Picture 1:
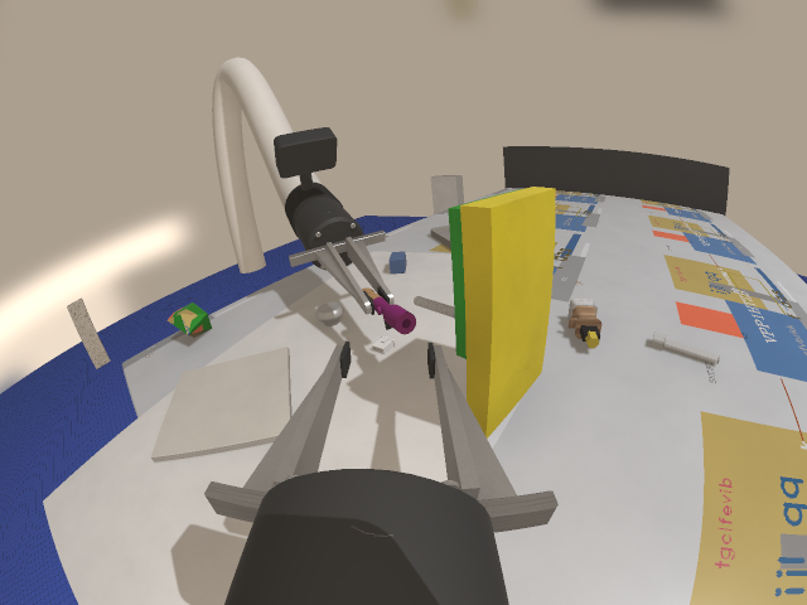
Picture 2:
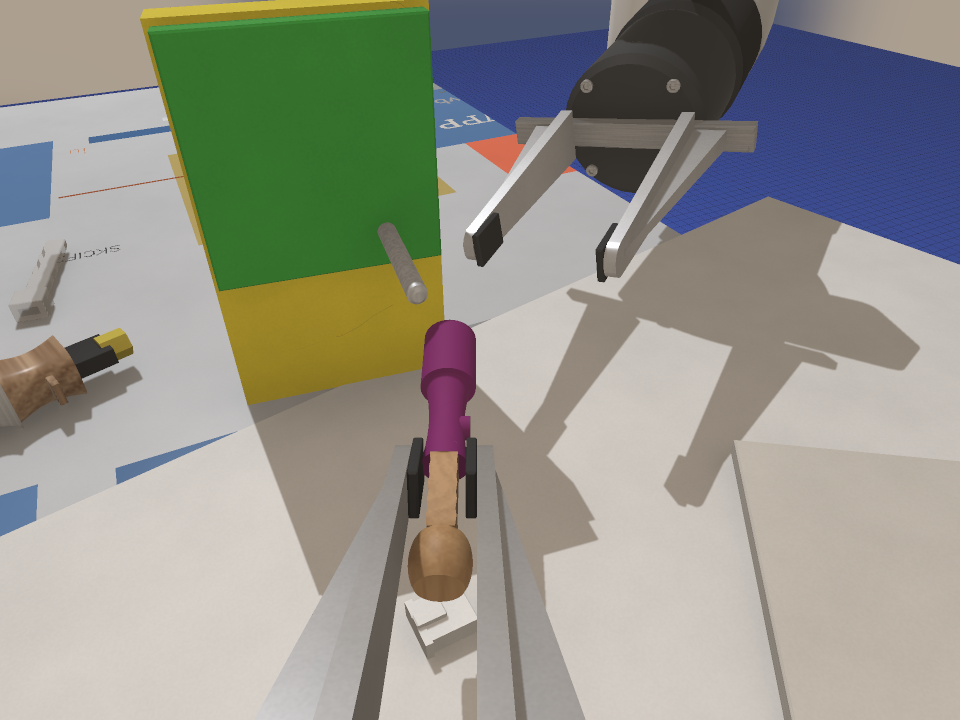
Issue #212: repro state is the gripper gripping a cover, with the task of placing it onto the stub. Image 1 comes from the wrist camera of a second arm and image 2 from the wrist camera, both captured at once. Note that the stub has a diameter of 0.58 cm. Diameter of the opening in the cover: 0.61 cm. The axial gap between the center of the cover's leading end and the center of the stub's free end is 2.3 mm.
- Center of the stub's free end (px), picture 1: (415, 300)
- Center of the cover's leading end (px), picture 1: (406, 323)
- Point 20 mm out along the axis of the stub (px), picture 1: (392, 292)
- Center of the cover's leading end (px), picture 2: (450, 339)
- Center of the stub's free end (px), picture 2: (418, 297)
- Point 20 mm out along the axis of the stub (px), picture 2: (438, 338)
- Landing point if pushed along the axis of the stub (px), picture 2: (448, 334)
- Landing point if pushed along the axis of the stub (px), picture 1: (409, 324)

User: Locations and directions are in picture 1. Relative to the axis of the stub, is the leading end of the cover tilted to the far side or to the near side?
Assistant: Near side

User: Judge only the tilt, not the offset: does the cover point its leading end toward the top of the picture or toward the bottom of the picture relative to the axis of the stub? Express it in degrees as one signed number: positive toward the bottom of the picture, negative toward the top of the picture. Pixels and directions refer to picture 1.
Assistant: 7

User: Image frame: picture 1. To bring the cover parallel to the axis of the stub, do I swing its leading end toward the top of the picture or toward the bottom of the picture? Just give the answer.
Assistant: Up
